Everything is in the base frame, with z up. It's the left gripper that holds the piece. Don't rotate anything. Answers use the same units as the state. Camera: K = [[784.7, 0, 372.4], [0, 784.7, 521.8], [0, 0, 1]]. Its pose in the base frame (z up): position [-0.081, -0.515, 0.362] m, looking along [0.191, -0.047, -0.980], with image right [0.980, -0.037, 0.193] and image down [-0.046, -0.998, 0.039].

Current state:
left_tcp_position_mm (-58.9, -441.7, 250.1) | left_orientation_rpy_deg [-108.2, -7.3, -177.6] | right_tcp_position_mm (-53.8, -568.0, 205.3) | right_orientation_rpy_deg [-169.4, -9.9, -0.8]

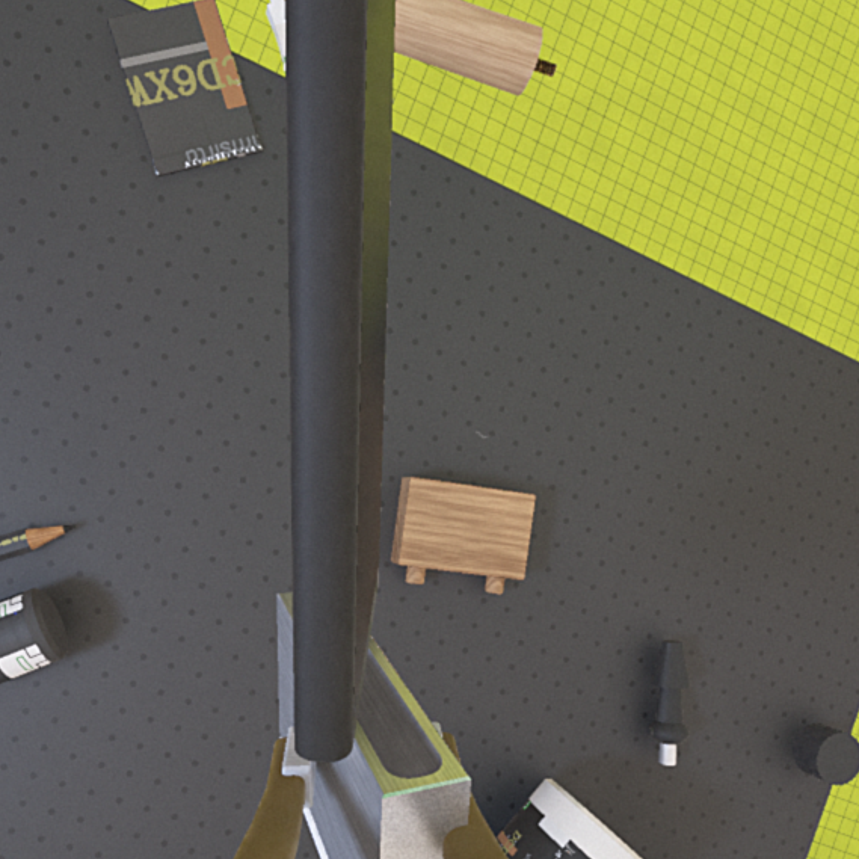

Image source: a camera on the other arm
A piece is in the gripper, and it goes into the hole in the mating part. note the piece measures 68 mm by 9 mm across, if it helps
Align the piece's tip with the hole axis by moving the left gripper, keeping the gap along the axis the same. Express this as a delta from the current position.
(2.6, 0.9, -2.8)
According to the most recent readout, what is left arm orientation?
[-108.2, -7.3, -177.6]
